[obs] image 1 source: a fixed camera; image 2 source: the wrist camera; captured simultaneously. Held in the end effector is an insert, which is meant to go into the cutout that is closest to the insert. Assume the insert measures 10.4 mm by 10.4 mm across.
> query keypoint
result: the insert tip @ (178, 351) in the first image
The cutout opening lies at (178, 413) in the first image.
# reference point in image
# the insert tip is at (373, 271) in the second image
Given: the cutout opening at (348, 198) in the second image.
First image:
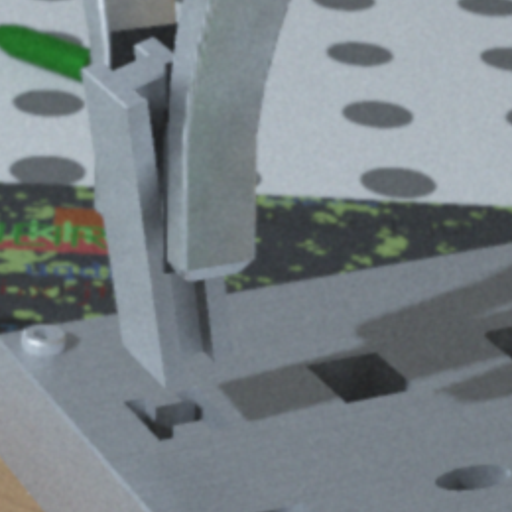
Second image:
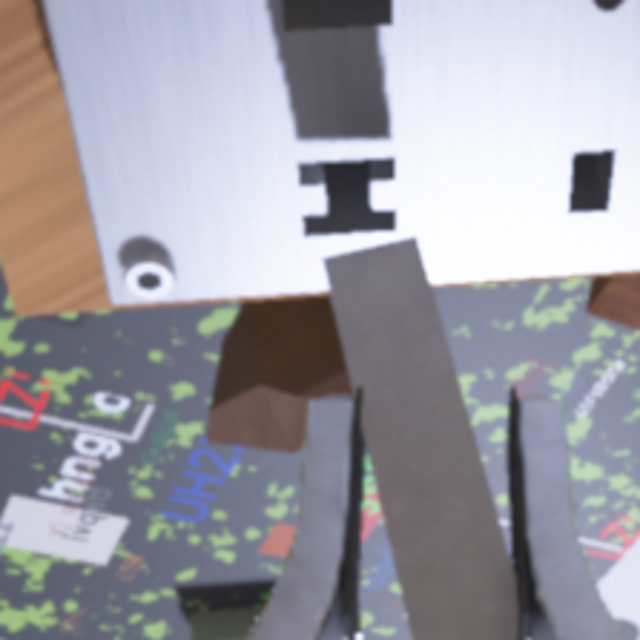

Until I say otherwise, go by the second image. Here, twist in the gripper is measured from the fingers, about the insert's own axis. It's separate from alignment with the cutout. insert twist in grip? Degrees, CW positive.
-3°
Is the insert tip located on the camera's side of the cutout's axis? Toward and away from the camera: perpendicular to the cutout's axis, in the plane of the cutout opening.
No
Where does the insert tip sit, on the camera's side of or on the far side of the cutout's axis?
Far side
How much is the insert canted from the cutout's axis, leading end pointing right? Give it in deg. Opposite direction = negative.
-8
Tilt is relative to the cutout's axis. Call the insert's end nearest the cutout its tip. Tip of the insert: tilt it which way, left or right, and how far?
8° to the right
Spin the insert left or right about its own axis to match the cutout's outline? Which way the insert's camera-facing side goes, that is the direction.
Right
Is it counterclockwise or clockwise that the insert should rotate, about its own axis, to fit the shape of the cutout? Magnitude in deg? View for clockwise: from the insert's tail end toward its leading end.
Clockwise, 6°
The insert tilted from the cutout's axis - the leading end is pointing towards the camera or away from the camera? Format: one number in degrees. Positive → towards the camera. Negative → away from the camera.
14
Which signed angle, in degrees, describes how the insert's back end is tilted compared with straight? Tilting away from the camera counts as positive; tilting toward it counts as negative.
+14°
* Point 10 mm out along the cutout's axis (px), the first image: (182, 347)
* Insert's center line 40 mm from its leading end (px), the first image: (144, 105)
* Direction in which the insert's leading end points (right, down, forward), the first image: [0.12, 0.79, 0.60]
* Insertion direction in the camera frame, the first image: [-0.04, 0.91, 0.40]
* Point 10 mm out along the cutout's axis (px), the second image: (353, 255)
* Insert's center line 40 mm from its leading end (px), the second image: (464, 616)
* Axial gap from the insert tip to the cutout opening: 10.8 mm
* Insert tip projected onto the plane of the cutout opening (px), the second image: (367, 208)
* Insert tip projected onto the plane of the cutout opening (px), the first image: (173, 423)
